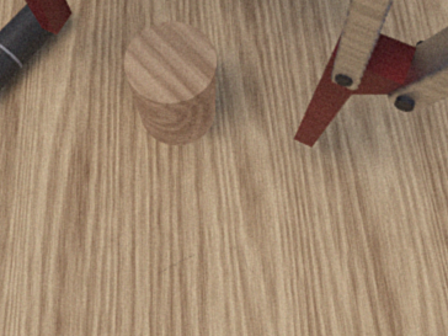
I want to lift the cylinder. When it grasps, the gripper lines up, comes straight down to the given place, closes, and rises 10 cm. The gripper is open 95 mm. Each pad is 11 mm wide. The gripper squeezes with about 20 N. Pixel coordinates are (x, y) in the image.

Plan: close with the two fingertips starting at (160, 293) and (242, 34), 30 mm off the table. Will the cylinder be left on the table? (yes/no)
yes
